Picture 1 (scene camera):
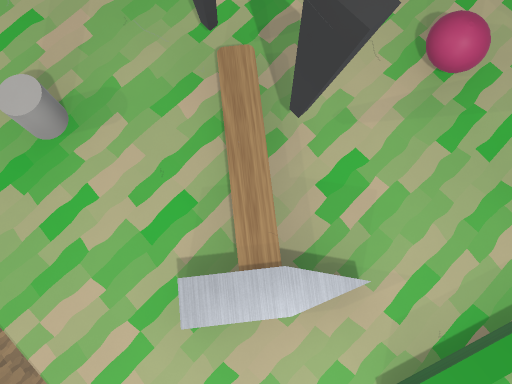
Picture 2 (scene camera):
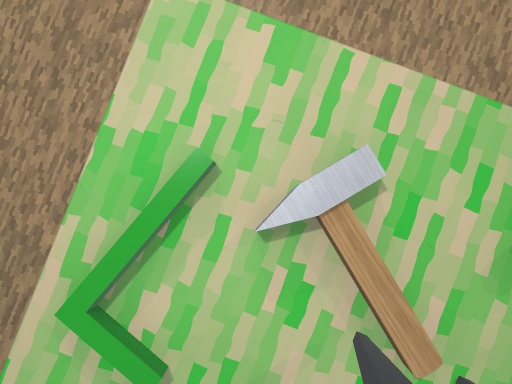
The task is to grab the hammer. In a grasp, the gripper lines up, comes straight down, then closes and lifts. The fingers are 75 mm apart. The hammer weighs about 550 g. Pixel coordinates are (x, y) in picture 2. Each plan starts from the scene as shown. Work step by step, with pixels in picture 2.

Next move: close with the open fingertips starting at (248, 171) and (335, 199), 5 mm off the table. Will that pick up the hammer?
Way in: a finger hits the hammer at (342, 195).
Answer: No.

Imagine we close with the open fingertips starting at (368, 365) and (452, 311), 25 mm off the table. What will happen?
Way in: clear.
Between the pads: nothing. They close 5 mm short of it.
Answer: The fingers miss it, and close on air.
